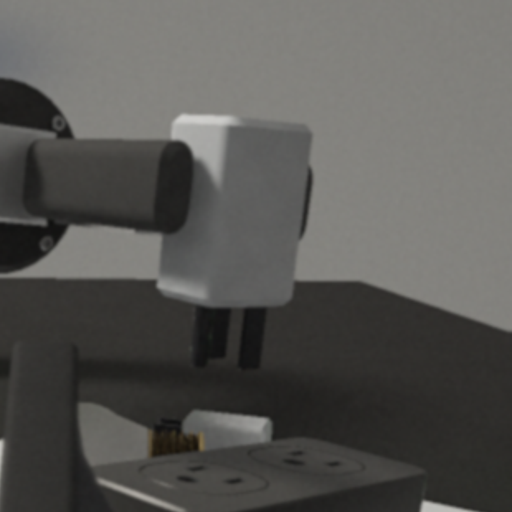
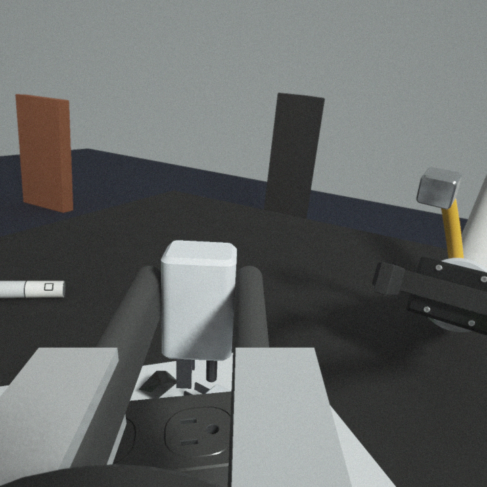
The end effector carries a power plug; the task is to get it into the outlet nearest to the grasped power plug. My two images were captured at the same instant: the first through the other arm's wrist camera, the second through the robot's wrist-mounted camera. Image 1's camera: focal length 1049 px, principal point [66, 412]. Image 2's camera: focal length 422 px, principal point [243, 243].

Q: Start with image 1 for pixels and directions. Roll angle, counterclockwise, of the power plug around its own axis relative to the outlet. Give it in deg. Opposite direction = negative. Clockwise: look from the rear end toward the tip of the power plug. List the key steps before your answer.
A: Across its tip, its midline runs from [190, 366] to [240, 363]
Matched to the outlet, that would run from [194, 367] to [236, 362]
So it's rolled about 9° clockwise
Final answer: -9

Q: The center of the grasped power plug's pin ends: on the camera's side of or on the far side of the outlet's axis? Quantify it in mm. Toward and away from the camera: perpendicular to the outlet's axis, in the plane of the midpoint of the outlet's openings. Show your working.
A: Image 1: tip at [215, 364], outlet at [203, 476]
Image 2: tip at [197, 379], outlet at [199, 430]
Let g be the gap along the axis, d the offset away from image 1's camera, and s the offset to the right in image 1
s ≈ -0.5 mm
In image 1 it looks 28.3 mm out along the axis: 0.97 g + 0.24 d = 28.3
In image 2 it looks -0.2 mm across the axis (right is positive): -0.76 d - 0.65 s = -0.2
Solving: g = 29.0 mm, d = 0.7 mm
Final answer: 0.7 mm to the far side

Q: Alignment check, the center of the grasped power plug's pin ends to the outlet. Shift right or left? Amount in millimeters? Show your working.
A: Tip at [215, 364], outlet at [203, 476]
Gap along the axis ≈ 29.0 mm
Pushed straight in, it lands at [202, 475]
Its miss has a component of 2.0 px left
Scale that way ≈ 3.94 px/mm
Offset = 2.0 / 3.94 = 0.5 mm
Final answer: 0.5 mm right

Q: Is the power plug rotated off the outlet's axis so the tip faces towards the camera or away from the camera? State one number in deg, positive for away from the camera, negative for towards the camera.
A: 3

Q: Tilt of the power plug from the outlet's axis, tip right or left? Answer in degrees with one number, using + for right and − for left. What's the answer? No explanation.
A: 1
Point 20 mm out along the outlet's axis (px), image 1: [213, 400]
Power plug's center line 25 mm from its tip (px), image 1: [227, 265]
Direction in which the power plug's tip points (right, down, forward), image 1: [-0.08, 0.97, 0.25]
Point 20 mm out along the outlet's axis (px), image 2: [198, 394]
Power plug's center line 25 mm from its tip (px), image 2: [198, 328]
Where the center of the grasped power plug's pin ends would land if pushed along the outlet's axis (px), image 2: [199, 431]
